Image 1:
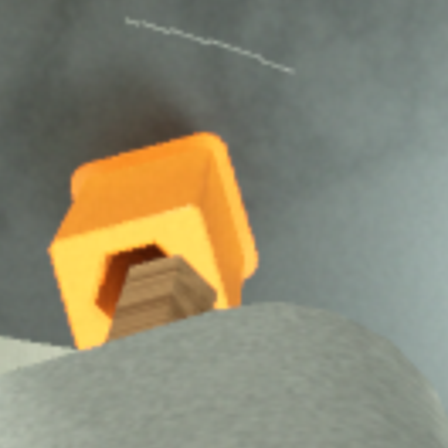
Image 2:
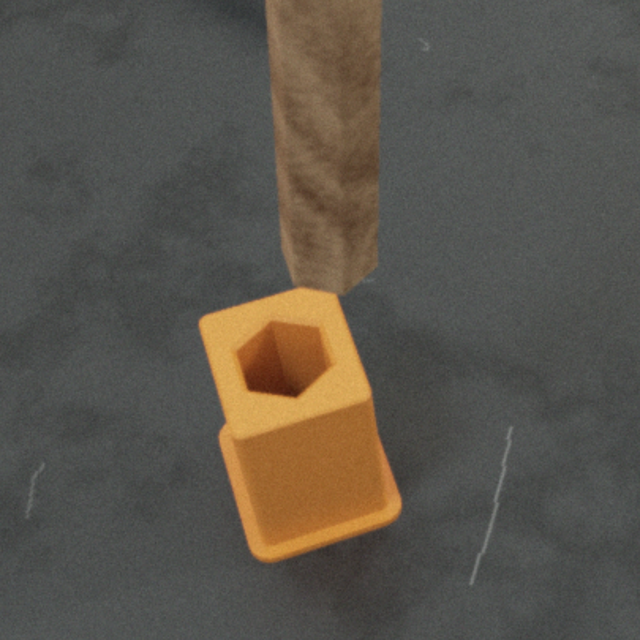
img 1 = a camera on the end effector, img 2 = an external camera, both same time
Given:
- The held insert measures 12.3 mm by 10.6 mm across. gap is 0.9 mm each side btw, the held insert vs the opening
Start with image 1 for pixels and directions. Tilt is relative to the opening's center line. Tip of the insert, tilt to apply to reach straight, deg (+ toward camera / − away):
5°
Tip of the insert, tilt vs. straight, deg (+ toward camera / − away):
-5°
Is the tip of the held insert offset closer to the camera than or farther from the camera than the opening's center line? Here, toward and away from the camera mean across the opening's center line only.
Closer
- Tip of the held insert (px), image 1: (167, 304)
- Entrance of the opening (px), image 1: (142, 293)
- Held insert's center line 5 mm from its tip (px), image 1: (164, 316)
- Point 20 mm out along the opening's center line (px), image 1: (125, 351)
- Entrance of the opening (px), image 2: (283, 355)
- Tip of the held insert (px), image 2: (329, 259)
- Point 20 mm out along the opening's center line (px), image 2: (263, 270)
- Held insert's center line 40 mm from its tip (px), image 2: (323, 32)
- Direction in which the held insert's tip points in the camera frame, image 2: [-0.08, 0.62, 0.78]
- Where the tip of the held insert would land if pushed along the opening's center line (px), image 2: (351, 388)
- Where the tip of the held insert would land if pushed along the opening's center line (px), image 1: (186, 225)
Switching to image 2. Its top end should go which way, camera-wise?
Away from the camera.
